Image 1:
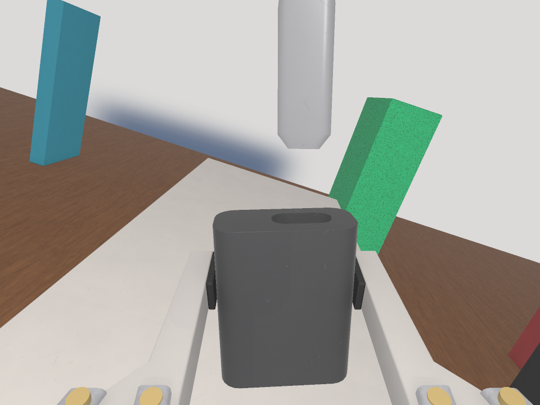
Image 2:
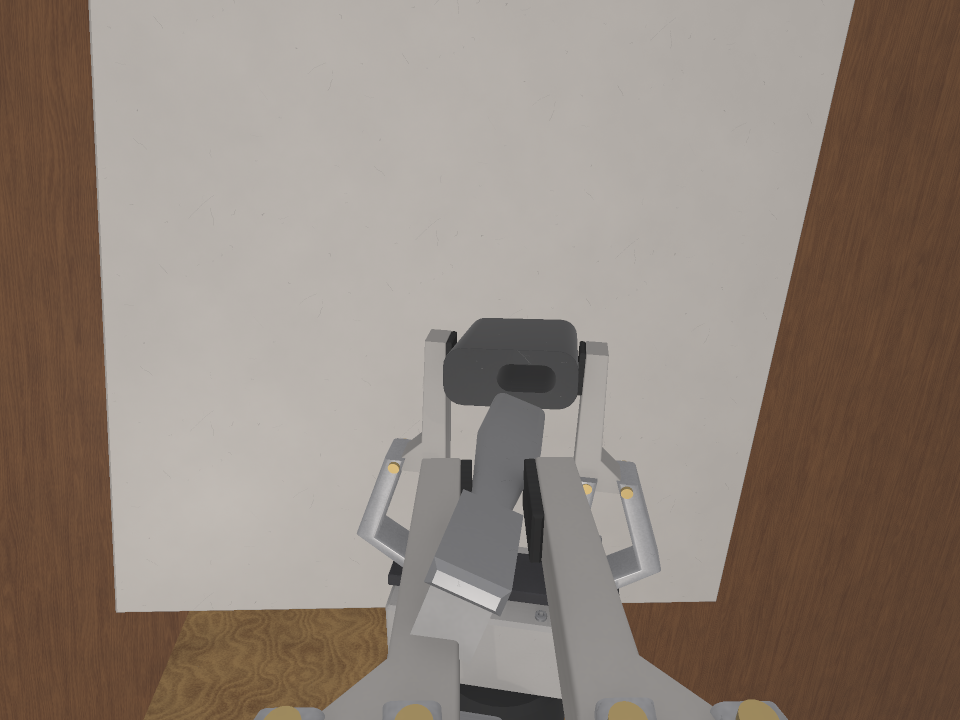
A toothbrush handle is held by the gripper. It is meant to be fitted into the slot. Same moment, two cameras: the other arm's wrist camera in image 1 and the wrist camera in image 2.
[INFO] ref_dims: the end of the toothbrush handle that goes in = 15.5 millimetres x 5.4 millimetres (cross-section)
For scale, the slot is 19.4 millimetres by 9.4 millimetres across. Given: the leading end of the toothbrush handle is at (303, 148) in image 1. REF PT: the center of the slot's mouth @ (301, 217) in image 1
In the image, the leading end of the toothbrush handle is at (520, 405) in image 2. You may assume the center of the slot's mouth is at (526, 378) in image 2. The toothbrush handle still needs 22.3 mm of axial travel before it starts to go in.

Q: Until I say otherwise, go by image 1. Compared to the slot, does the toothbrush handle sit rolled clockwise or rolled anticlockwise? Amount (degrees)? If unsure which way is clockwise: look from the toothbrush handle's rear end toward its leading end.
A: Clockwise, 21 deg

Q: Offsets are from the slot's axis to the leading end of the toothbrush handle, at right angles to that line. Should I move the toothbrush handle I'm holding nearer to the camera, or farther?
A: I should move it farther.

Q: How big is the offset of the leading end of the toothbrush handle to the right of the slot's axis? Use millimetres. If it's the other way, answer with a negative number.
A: 0.2

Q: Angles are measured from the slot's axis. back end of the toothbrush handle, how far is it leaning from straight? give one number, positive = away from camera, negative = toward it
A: +5°

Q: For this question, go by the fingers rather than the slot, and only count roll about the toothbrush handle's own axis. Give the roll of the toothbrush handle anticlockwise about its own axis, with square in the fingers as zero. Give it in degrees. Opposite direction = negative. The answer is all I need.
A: -22
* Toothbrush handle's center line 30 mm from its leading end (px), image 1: (305, 37)
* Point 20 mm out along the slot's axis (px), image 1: (302, 155)
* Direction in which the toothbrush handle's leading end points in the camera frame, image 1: [0.00, 0.98, 0.22]
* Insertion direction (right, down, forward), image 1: [0.01, 0.95, 0.30]
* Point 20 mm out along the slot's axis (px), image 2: (521, 397)
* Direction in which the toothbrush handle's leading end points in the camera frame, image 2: [0.14, -0.15, 0.98]
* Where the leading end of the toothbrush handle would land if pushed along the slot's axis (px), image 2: (525, 384)
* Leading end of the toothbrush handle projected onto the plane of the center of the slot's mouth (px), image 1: (302, 220)
